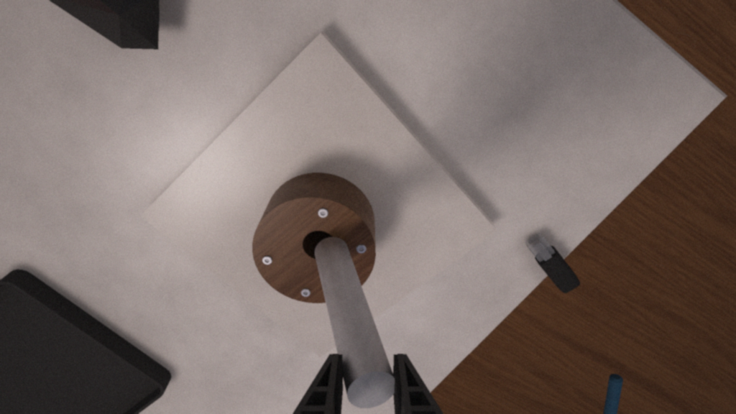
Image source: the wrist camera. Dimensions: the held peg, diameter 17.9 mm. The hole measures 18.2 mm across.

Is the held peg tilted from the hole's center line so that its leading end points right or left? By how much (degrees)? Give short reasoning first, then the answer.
Leading end at (331, 251)
50 mm back along its center line: (349, 311)
If it were straight, that would be at (322, 312)
The difference has a component of 25.9 px right
At about 2.29 px/mm, that's 25.9 / 2.29 = 11.3 mm
Its tail end leans asin(11.3 / 50) = 13° that way, so its leading end points left
Answer: left, 13 degrees
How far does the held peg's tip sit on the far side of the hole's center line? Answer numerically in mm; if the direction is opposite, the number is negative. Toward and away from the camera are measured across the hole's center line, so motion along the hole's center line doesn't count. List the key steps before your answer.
Leading end at (331, 251), hole at (319, 245)
Gap along the axis ≈ 3.6 mm
Pushed straight in, it lands at (331, 248)
Its miss has a component of 0.8 px away from the camera
Scale that way ≈ 1.59 px/mm
Offset = 0.8 / 1.59 = 0.5 mm
Answer: 0.5
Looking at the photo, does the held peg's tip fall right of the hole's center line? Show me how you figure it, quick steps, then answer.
Leading end at (331, 251), hole at (319, 245)
Gap along the axis ≈ 3.6 mm
Pushed straight in, it lands at (331, 248)
Its miss has a component of 12.9 px right
Scale that way ≈ 1.85 px/mm
Offset = 12.9 / 1.85 = 7.0 mm
Answer: yes
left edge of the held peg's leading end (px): (314, 250)
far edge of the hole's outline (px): (317, 259)
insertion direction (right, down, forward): [0.00, -0.43, 0.90]
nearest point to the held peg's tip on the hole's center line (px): (318, 248)
